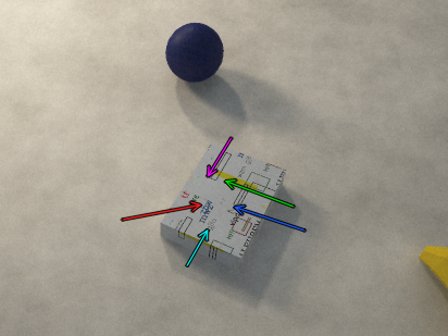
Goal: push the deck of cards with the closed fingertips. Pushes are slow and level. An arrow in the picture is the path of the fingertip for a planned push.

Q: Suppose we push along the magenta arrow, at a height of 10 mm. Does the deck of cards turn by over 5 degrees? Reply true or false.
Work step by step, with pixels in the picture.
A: The push goes from [231, 138] to [208, 175].
In the picture, it goes mostly down.
The center of mass is at [224, 202].
The push's line passes left of the center of mass.
Pushing down, left of the center of mass, turns it counterclockwise.
Answer: true
